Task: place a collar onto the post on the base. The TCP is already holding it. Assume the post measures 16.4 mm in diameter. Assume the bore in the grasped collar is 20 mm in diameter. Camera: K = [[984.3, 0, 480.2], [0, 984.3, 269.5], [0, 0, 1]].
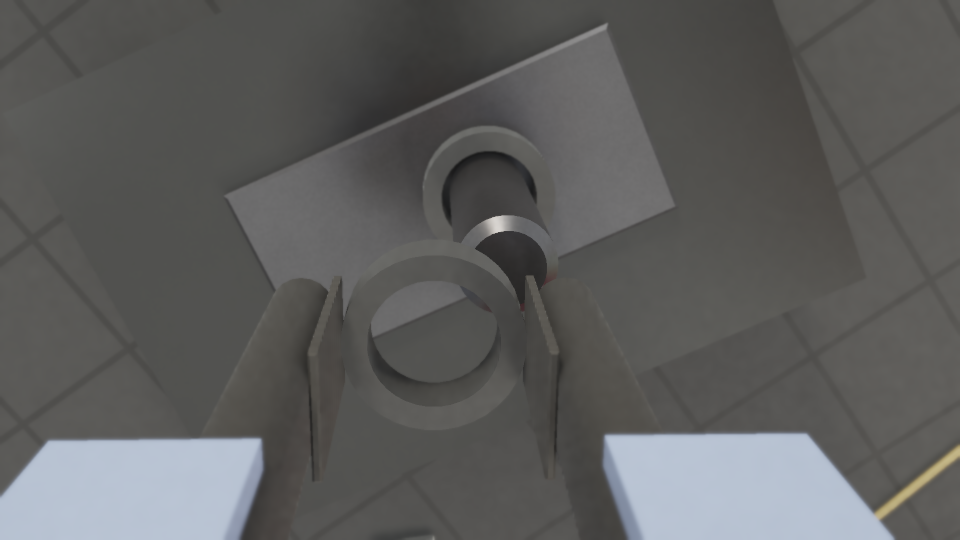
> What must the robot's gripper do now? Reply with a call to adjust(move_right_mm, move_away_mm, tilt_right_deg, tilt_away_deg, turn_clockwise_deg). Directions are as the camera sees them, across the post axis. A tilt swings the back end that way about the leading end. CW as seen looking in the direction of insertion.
adjust(12.5, -7.5, 0, 0, 0)
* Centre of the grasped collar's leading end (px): [434, 323]
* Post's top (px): [507, 269]
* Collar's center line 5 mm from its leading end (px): [434, 334]
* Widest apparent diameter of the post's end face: 79 px
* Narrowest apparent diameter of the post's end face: 75 px
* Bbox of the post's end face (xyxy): [468, 230, 547, 306]
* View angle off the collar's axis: 19.3°
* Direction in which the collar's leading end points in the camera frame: [-0.05, -0.28, 0.96]
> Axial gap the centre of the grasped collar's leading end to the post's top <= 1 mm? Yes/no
Yes
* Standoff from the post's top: 0.2 mm
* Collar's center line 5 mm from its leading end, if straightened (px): [434, 334]
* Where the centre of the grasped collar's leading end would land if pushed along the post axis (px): [434, 323]
